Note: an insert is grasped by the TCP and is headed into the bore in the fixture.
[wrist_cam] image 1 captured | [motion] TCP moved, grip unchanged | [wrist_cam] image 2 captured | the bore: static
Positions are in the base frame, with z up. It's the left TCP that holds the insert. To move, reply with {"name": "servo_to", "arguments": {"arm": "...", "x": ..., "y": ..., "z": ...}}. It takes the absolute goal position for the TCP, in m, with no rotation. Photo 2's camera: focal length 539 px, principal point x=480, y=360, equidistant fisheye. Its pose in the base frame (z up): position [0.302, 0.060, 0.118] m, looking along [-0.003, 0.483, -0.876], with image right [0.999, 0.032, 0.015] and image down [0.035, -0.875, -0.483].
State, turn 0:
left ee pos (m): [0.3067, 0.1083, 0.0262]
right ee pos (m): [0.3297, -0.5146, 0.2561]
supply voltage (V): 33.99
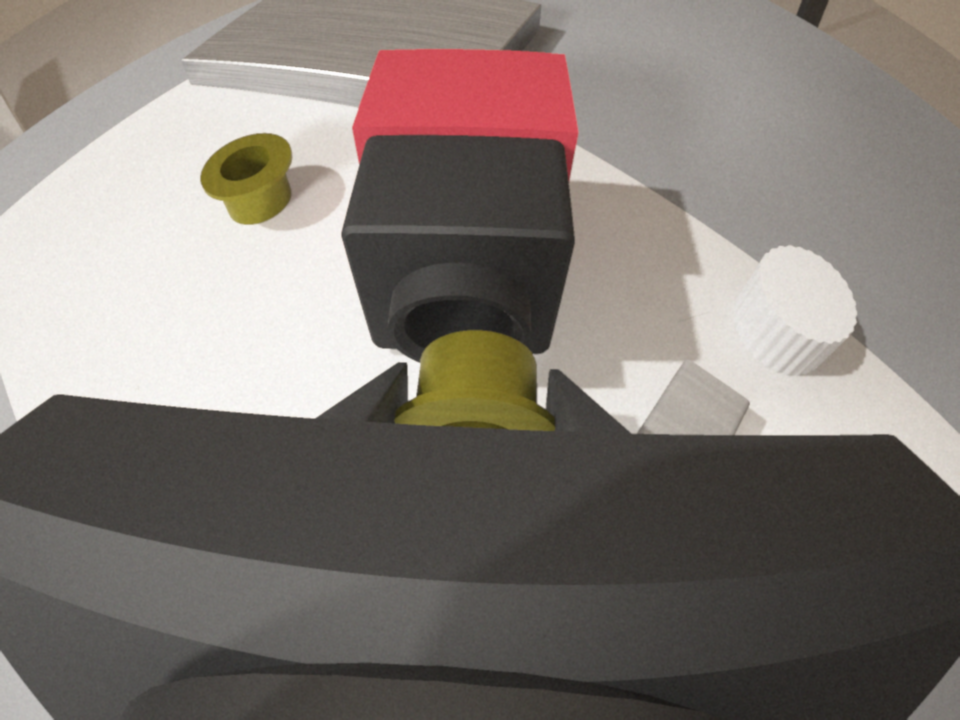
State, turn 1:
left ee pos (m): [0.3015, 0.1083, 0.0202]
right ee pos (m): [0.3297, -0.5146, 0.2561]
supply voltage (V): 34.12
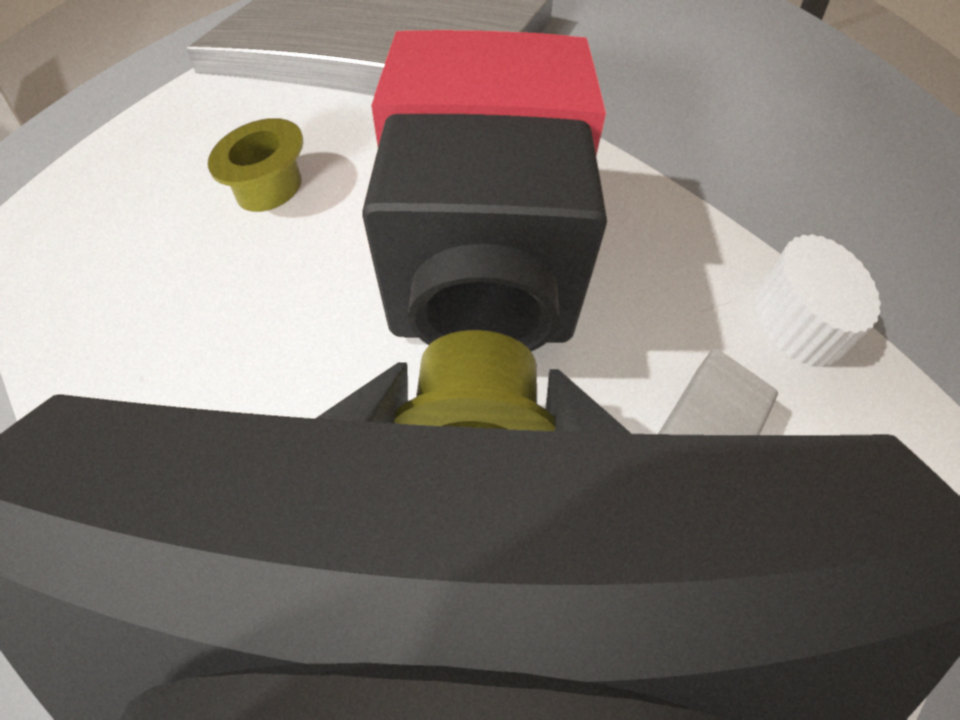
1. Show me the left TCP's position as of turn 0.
[0.3067, 0.1083, 0.0262]
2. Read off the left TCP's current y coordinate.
0.1083 m
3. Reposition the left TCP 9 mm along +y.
{"name": "servo_to", "arguments": {"arm": "left", "x": 0.3015, "y": 0.1173, "z": 0.0202}}
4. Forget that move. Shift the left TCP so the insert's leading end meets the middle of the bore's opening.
{"name": "servo_to", "arguments": {"arm": "left", "x": 0.3022, "y": 0.1173, "z": 0.0229}}
